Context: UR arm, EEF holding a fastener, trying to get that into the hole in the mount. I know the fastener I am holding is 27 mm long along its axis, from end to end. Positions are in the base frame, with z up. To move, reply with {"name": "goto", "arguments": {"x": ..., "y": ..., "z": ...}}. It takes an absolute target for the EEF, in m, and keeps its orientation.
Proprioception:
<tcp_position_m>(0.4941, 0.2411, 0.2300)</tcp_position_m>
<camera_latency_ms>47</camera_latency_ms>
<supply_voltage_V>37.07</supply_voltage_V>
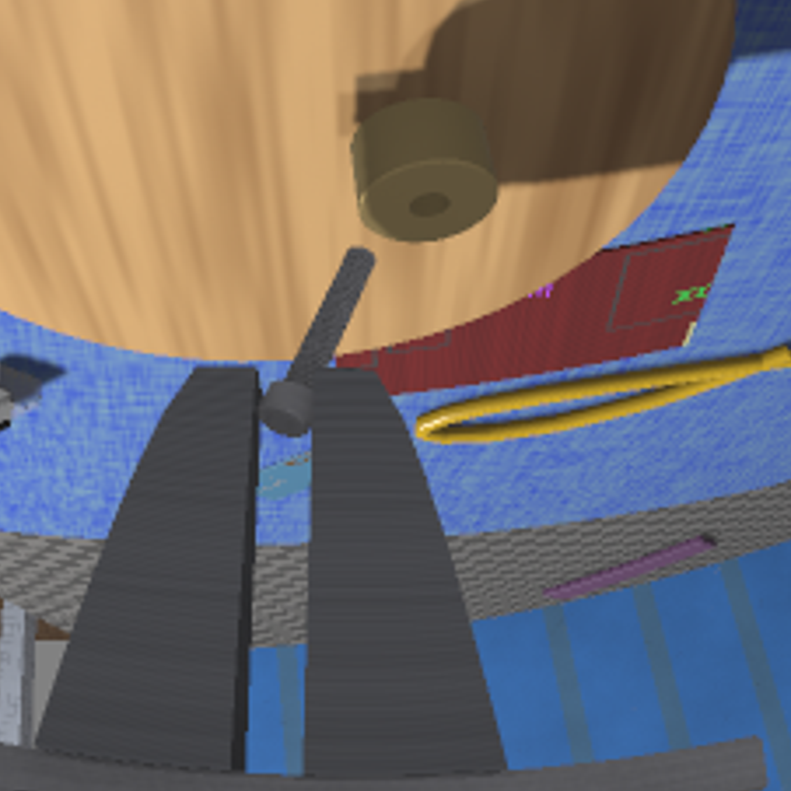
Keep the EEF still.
{"name": "goto", "arguments": {"x": 0.4941, "y": 0.2411, "z": 0.2300}}
